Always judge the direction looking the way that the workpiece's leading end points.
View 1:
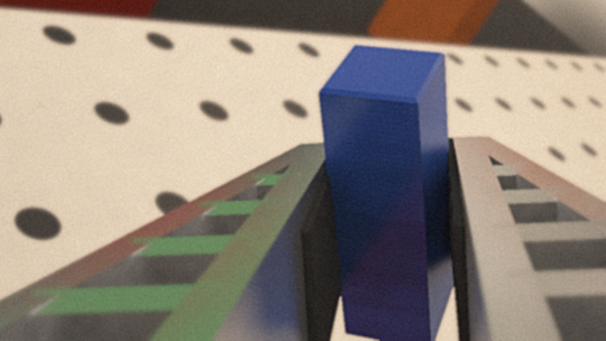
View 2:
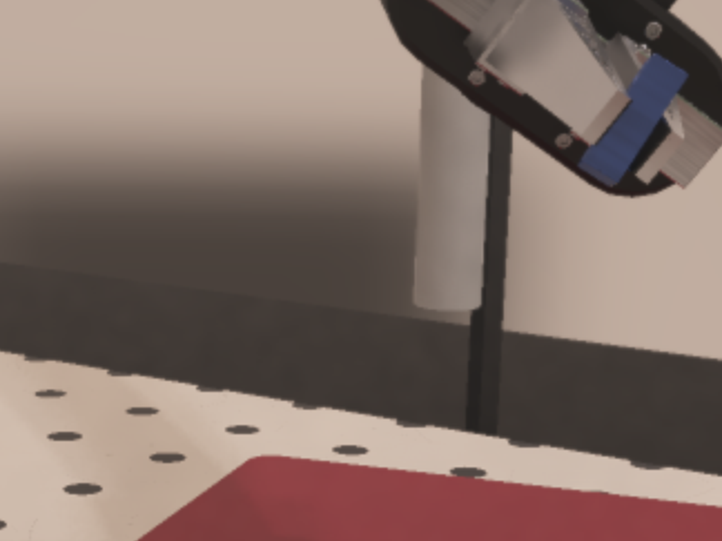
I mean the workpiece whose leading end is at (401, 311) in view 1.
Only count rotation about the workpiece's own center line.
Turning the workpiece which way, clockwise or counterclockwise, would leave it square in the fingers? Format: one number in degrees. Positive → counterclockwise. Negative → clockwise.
17
